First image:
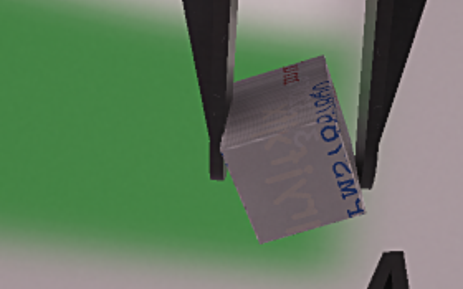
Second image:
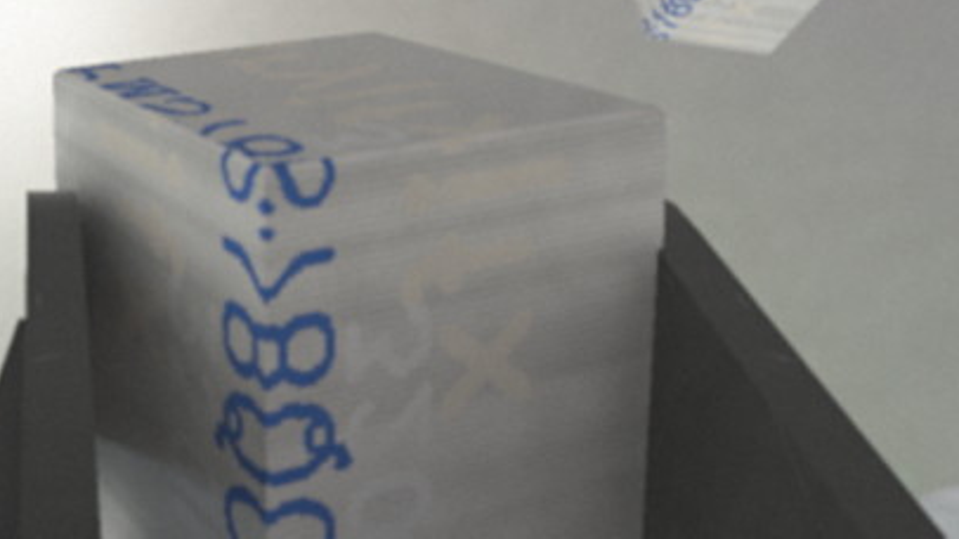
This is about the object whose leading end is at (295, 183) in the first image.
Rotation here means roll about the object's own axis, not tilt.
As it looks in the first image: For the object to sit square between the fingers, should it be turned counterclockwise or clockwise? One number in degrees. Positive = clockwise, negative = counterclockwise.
22
